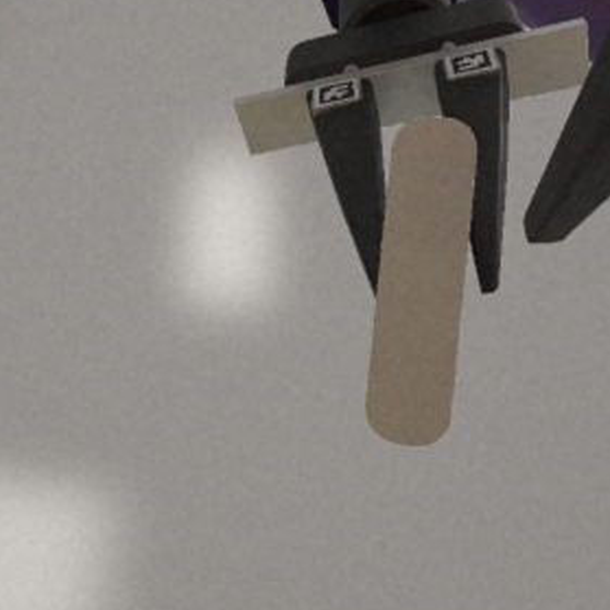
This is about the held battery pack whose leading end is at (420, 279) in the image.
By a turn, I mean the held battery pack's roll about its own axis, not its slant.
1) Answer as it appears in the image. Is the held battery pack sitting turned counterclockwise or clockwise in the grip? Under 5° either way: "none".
Clockwise

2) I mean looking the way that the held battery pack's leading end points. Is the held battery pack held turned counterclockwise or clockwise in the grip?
Counterclockwise

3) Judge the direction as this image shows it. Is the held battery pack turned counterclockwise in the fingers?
No

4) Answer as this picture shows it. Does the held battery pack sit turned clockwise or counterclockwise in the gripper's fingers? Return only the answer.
Clockwise
